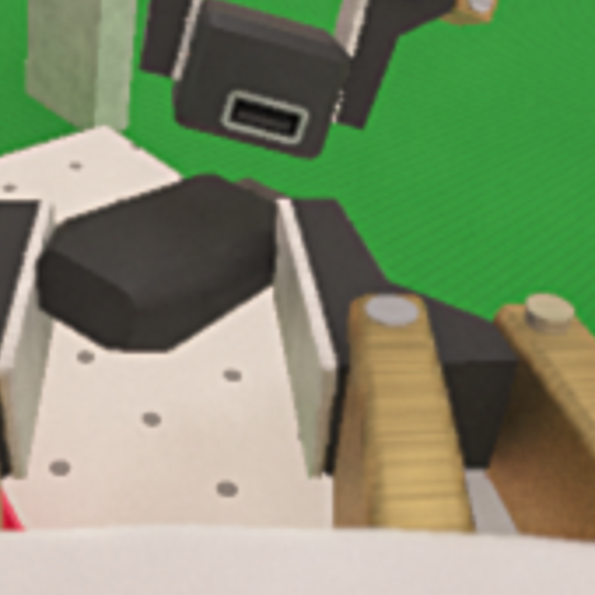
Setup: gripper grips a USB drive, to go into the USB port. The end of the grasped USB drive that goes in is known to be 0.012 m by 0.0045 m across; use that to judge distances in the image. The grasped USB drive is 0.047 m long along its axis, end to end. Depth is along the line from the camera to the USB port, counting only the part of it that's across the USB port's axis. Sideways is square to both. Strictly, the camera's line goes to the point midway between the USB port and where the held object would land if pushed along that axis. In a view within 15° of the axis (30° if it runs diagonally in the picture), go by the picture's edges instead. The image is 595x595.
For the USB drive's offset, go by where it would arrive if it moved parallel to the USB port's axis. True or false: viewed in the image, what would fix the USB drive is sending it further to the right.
True

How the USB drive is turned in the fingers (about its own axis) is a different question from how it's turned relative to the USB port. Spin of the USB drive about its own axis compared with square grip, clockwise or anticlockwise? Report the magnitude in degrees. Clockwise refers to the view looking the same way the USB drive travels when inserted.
19 degrees clockwise

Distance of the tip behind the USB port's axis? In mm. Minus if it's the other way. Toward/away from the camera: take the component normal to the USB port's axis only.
3

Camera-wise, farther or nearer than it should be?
Farther

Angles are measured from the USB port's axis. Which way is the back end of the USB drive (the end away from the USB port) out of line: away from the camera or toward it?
Toward it

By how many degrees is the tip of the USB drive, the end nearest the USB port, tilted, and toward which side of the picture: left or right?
25° to the right

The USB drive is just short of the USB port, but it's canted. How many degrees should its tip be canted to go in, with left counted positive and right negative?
+25°
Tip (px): (279, 207)
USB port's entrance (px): (265, 117)
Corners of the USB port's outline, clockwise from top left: (235, 95), (303, 114), (294, 139), (227, 121)
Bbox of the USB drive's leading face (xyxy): [238, 175, 321, 240]
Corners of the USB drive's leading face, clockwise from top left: (248, 175), (321, 211), (310, 240), (238, 203)
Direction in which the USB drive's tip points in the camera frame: [0.50, -0.25, 0.83]
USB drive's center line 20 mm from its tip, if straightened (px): (298, 269)
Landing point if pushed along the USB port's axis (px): (257, 140)
